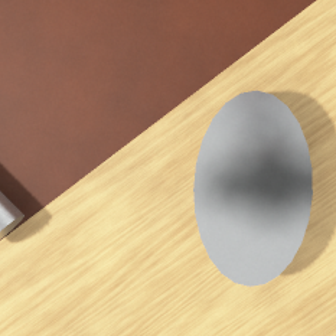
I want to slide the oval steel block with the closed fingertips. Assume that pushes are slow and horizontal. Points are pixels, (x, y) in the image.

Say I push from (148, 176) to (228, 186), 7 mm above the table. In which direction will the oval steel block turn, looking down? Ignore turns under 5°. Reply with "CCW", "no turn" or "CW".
no turn
